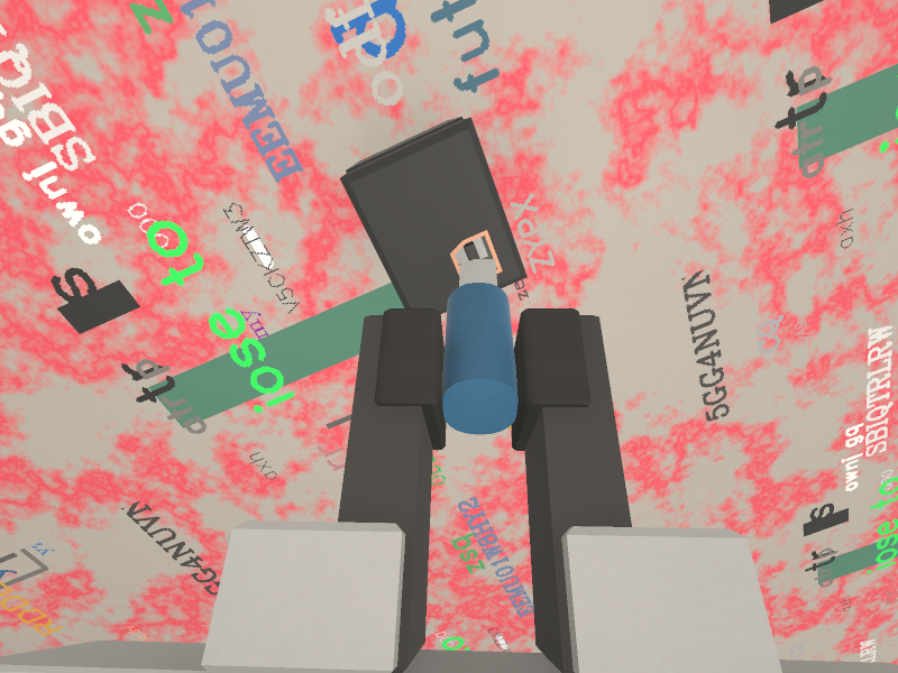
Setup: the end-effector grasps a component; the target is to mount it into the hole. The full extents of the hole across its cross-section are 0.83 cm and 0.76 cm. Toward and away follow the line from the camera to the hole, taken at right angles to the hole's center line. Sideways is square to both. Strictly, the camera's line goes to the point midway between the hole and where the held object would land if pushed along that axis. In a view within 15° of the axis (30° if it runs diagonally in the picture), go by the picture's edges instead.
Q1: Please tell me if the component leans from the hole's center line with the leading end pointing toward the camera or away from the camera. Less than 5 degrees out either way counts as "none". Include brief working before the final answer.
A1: Leading end at (477, 274)
30 mm back along its center line: (479, 379)
If it were straight, that would be at (507, 331)
The difference has a component of 34.1 px away from the camera
At about 5.6 px/mm, that's 34.1 / 5.6 = 6.1 mm
Its rear end leans asin(6.1 / 30) = 12° that way, so its leading end points toward the camera
Answer: toward
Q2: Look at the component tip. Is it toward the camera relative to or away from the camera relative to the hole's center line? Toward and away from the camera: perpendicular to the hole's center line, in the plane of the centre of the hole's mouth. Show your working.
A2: Leading end at (477, 274), hole at (475, 259)
Gap along the axis ≈ 5.4 mm
Pushed straight in, it lands at (473, 267)
Its miss has a component of 6.4 px away from the camera
Scale that way ≈ 4.34 px/mm
Offset = 6.4 / 4.34 = 1.5 mm
Answer: away
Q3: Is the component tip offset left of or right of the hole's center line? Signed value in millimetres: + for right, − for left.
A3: -1.2
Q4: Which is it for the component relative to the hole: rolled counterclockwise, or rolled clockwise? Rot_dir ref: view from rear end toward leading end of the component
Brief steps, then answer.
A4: Across its leading end, its midline runs from (460, 275) to (494, 274)
Matched to the hole, that would run from (461, 280) to (493, 269)
So it's rolled about 20° clockwise
Answer: clockwise
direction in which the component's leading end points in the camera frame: [0.03, -0.68, 0.73]
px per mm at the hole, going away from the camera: 4.4
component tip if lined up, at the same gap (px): (479, 266)
